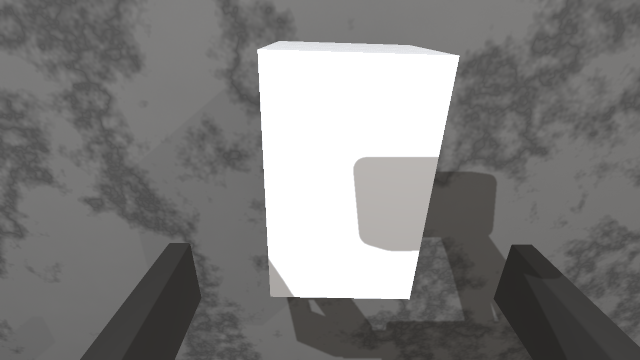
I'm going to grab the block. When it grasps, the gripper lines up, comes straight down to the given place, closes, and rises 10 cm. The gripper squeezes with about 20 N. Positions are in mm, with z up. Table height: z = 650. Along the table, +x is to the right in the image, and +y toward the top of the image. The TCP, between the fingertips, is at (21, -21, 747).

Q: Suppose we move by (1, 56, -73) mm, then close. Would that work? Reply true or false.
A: true

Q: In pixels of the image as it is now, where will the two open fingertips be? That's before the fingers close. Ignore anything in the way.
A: (234, 56) and (449, 58)

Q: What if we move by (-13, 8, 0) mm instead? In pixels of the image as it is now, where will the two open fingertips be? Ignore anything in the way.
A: (147, 251) and (465, 252)

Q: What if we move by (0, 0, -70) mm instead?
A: (244, 175) and (430, 176)
